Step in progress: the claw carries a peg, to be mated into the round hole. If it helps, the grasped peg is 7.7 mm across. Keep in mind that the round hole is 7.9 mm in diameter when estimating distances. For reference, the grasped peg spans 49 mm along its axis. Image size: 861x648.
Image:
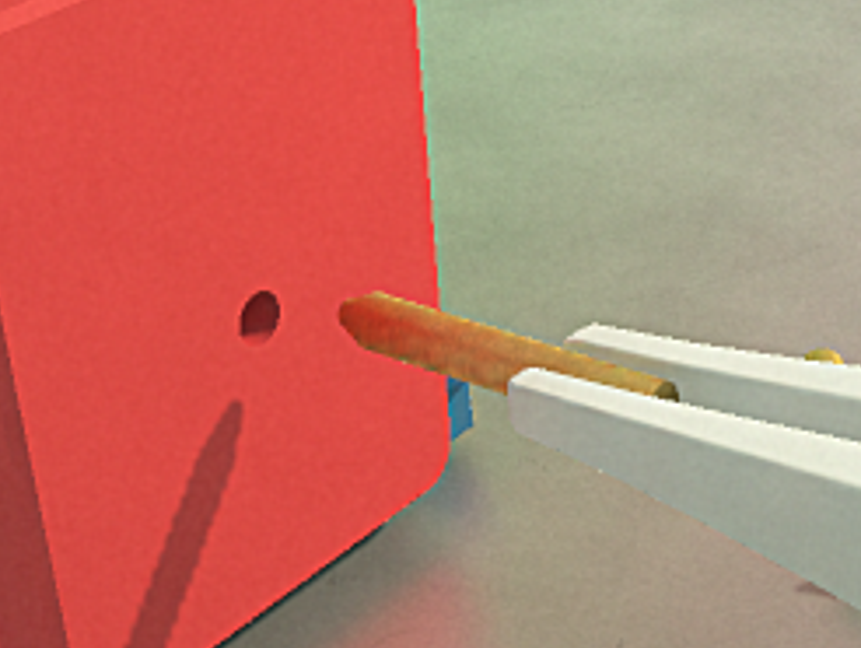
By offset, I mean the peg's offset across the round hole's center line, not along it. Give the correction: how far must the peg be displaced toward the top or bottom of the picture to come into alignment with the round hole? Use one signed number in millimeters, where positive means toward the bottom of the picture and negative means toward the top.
+4 mm

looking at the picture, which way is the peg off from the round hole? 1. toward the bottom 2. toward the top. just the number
2

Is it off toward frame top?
Yes

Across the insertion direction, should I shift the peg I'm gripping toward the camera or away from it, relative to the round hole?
I should shift it toward the camera.

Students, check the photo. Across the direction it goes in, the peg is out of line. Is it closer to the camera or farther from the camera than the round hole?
Farther
